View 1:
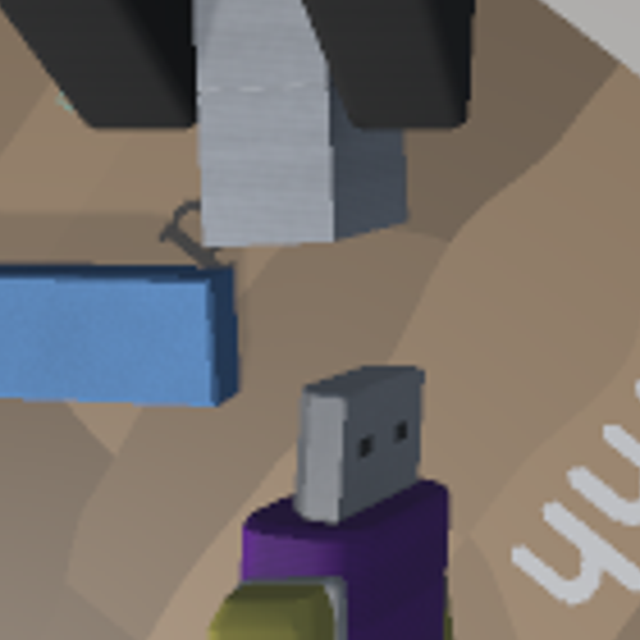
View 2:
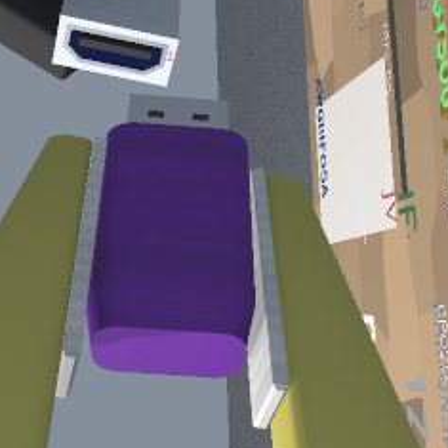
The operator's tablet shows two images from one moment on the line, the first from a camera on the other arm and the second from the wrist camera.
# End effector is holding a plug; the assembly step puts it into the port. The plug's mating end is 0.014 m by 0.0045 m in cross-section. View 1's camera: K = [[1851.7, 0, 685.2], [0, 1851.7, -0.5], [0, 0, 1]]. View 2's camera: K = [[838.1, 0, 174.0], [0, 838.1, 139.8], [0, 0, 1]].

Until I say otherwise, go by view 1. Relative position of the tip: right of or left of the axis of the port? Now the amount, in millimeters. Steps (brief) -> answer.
Tip at x=359, y=377, port at x=312, y=233
Gap along the axis ≈ 11.4 mm
Pushed straight in, it lands at x=352, y=223
Its miss has a component of 40.4 px right
Scale that way ≈ 14.15 px/mm
Offset = 40.4 / 14.15 = 2.9 mm
Final answer: Right, 2.9 mm
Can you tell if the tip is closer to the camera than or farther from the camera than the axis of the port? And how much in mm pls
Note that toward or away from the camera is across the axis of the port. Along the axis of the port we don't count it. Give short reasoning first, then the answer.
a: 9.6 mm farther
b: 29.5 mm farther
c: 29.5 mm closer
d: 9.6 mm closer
View 1: tip at x=359, y=377, port at x=312, y=233
View 2: tip at x=177, y=107, port at x=114, y=51
Let g be the gap along the axis, d the offset away from view 1's camera, and s the offset to the right in view 1
s ≈ 2.9 mm
In view 1 it looks 10.8 mm out along the axis: 1.0 g - 0.06 d = 10.8
In view 2 it looks 10.0 mm across the axis (right is positive): 0.93 d + 0.37 s = 10.0
Solving: g = 11.4 mm, d = 9.6 mm
Final answer: a
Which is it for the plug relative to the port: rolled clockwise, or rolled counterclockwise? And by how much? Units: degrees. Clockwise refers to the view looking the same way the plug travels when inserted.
Counterclockwise, 9°
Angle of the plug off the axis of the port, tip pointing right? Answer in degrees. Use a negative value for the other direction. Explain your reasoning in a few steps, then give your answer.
Tip at x=359, y=377
10 mm back along its center line: x=351, y=513
If it were straight, that would be at x=365, y=514
The difference has a component of 13.7 px left
At about 13.74 px/mm, that's 13.7 / 13.74 = 1.0 mm
Its tail end leans asin(1.0 / 10) = 6° that way, so its tip points right
Final answer: 6
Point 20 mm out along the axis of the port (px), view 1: x=324, y=526
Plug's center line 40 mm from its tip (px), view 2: x=168, y=346
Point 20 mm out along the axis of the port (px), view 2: x=104, y=128
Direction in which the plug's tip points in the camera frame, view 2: [0.03, -0.68, 0.73]
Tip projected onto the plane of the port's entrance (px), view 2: x=178, y=65
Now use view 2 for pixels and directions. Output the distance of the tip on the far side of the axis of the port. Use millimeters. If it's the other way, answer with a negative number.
1.7
